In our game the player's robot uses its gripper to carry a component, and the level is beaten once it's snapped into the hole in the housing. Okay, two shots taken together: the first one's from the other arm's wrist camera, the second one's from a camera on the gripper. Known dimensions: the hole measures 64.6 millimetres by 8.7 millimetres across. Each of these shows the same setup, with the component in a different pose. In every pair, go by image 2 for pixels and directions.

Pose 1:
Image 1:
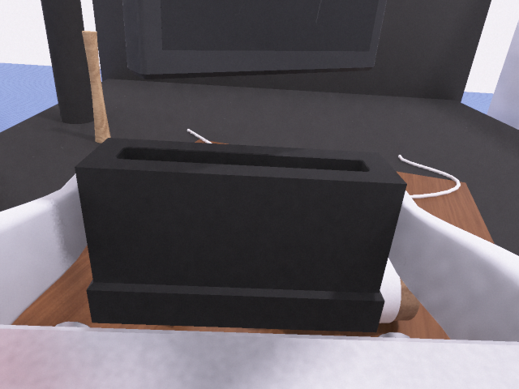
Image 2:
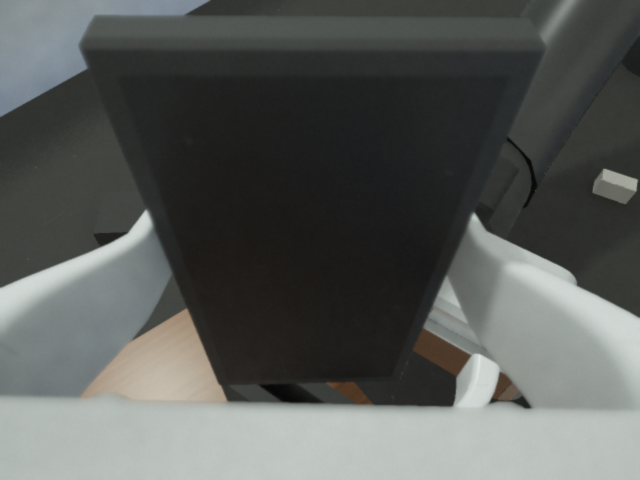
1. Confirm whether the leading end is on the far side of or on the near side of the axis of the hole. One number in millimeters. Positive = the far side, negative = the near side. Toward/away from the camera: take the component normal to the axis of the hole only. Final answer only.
5.9

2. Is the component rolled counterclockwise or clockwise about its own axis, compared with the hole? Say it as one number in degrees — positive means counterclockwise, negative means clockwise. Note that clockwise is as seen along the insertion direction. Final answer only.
35

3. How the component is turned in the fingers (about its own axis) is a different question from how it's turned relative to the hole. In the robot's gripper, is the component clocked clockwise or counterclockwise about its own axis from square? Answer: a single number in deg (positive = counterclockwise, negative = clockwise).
3

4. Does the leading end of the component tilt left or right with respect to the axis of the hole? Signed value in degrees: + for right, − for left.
0

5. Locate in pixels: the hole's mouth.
(315, 410)

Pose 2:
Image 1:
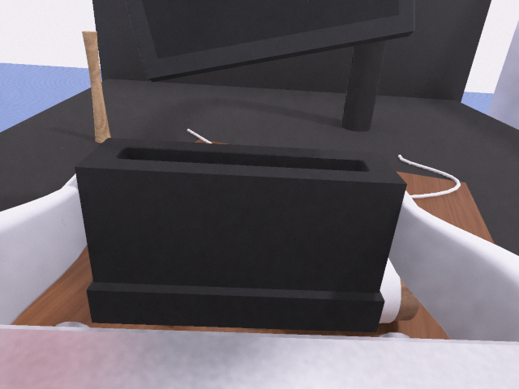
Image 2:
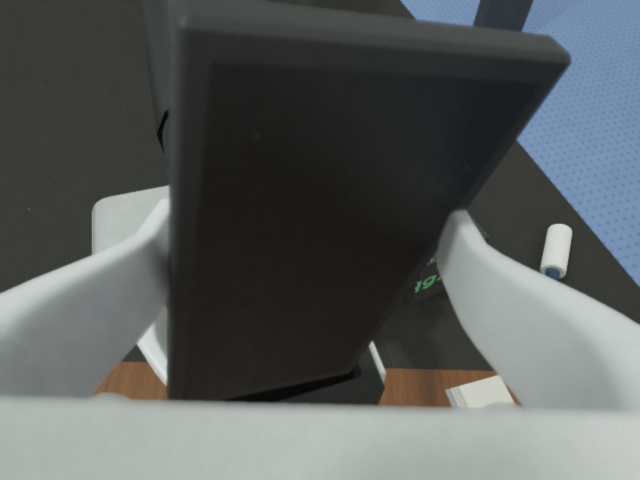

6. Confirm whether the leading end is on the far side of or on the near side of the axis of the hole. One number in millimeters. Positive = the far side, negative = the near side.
-4.9

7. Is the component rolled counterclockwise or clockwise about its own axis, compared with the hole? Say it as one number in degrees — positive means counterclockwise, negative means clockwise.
0

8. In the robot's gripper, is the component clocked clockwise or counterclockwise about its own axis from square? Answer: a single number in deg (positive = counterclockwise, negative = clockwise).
19

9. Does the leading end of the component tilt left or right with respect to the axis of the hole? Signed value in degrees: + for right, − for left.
-13

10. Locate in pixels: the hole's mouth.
(282, 388)

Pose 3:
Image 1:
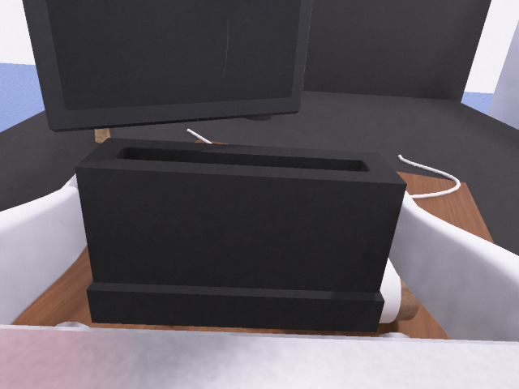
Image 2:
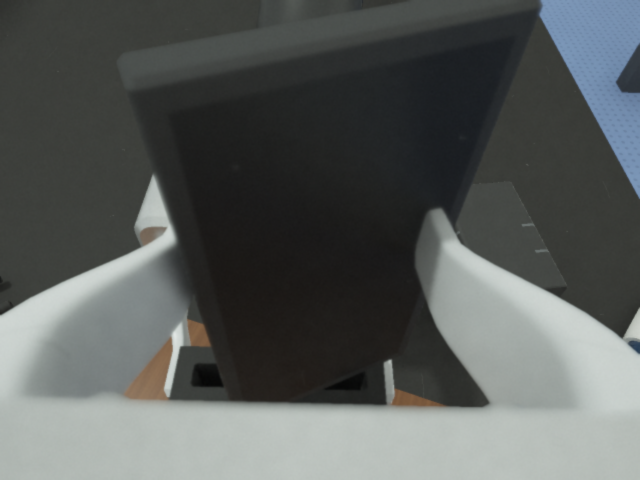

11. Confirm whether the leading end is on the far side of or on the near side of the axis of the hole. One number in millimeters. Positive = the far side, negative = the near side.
-4.4

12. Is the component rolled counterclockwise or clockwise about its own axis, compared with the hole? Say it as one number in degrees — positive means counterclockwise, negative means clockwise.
25

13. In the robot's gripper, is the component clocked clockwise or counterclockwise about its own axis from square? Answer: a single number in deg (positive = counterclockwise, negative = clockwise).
25

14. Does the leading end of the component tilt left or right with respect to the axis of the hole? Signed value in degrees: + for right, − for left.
0

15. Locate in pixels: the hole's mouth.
(279, 376)
